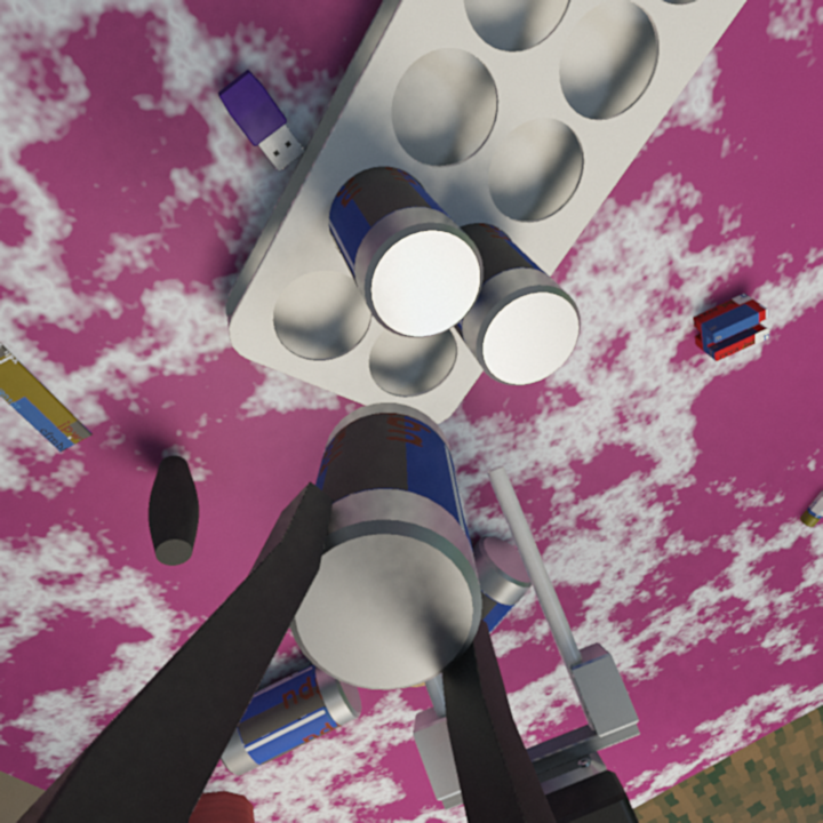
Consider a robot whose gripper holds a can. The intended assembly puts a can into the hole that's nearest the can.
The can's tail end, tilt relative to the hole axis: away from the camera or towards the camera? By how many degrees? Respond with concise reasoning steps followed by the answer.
Leading end at [387, 461]
50 mm back along its center line: [385, 541]
If it were straight, that would be at [437, 587]
The difference has a component of 49.4 px towards the camera
At about 2.89 px/mm, that's 49.4 / 2.89 = 17.1 mm
Its tail end leans asin(17.1 / 50) = 20° that way, so its leading end points away from the camera
Final answer: 20 degrees towards
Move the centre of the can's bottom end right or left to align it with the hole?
left
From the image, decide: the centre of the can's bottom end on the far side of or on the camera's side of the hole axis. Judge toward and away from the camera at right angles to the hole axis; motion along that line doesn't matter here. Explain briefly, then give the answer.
Leading end at [387, 461], hole at [323, 317]
Gap along the axis ≈ 88.3 mm
Pushed straight in, it lands at [333, 326]
Its miss has a component of 11.6 px away from the camera
Scale that way ≈ 2.28 px/mm
Offset = 11.6 / 2.28 = 5.1 mm
Final answer: far side
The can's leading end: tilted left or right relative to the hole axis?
right
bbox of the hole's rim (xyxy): [273, 270, 371, 361]
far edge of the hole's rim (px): [339, 357]
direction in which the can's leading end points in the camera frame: [-0.02, -0.30, 0.95]
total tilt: 22 degrees
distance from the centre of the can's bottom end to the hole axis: 5.7 mm
